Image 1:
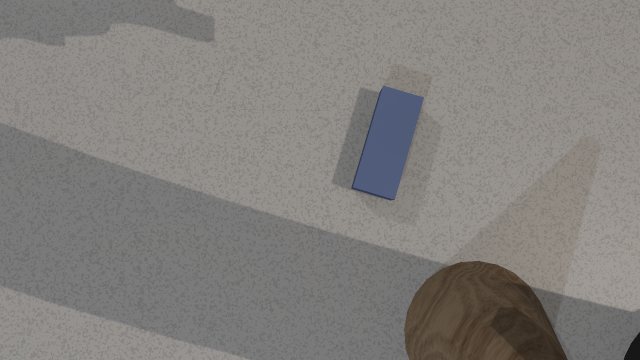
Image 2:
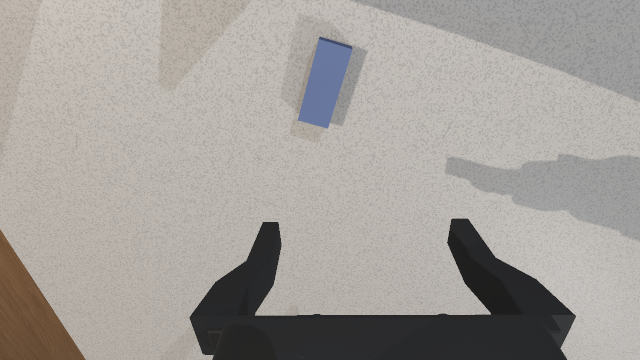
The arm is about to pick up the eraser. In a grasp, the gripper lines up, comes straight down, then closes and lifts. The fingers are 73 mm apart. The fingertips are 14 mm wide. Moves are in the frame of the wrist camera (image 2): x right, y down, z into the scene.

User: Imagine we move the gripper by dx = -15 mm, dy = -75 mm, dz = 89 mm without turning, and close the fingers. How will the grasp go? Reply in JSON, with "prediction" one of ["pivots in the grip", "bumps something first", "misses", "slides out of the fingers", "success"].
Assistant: {"prediction": "misses"}

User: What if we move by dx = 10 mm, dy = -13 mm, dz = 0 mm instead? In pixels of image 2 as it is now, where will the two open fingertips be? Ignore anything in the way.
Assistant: (302, 204) and (471, 201)

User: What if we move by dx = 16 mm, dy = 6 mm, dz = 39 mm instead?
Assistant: (317, 233) and (451, 231)

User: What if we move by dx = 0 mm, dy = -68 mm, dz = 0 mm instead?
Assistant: (280, 80) and (449, 73)

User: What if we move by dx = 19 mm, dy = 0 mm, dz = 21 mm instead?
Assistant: (321, 227) and (470, 224)

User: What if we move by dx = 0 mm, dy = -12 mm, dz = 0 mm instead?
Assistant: (280, 205) and (449, 202)

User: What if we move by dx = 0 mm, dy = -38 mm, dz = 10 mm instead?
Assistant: (282, 150) and (440, 145)
